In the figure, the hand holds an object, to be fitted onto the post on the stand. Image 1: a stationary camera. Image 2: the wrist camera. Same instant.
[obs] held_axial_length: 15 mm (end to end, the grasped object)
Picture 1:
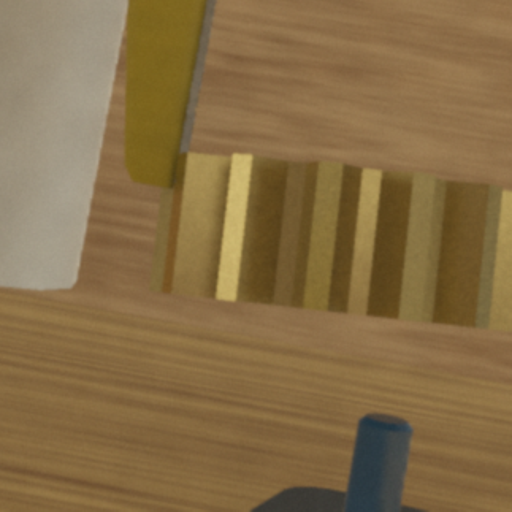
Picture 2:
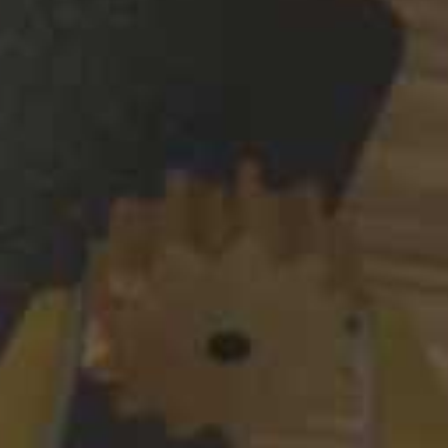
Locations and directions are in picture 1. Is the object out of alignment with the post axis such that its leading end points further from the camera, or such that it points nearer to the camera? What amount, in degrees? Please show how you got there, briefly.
If it were straight, the object would be seen about 82° from end-on
It's seen about 90° from end-on
Its rear end leans 90 - 82 = 8° further from the camera, so its leading end points nearer to the camera
Final answer: 8 deg nearer
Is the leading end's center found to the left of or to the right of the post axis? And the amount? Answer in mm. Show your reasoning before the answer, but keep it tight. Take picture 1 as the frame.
Leading end at [332, 311], post at [387, 418]
Gap along the axis ≈ 10.5 mm
Pushed straight on, it lands at [315, 407]
Its miss has a component of 71.8 px to the left
Scale that way ≈ 9.31 px/mm
Offset = 71.8 / 9.31 = 7.7 mm
Final answer: 7.7 mm left
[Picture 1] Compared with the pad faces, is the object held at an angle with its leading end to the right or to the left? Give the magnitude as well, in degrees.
4 deg right
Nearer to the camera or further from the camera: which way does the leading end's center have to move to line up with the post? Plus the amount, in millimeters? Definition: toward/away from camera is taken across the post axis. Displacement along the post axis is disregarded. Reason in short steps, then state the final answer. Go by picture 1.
Picture 1: leading end at [332, 311], post at [387, 418]
Picture 2: leading end at [226, 273], post at [175, 233]
Let g be the gap along the axis, d the offset away from picture 1's camera, and s the offset to the right in picture 1
s ≈ -7.7 mm
In picture 1 it looks 10.1 mm out along the axis: 0.98 g + 0.18 d = 10.1
In picture 2 it looks 4.8 mm out along the axis: 0.55 g + 0.84 d + 0.02 s = 4.8
Solving: g = 10.5 mm, d = -1.0 mm
Final answer: 1.0 mm further
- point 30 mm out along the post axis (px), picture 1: [433, 143]
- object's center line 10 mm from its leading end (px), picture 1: [342, 218]
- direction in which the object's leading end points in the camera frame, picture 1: [-0.11, 0.99, -0.11]
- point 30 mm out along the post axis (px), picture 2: [162, 361]
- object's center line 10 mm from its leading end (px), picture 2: [228, 323]
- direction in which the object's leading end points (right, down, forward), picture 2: [-0.05, -0.70, 0.72]
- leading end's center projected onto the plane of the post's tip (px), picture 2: [228, 232]
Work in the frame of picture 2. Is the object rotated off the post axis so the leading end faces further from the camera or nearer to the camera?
nearer
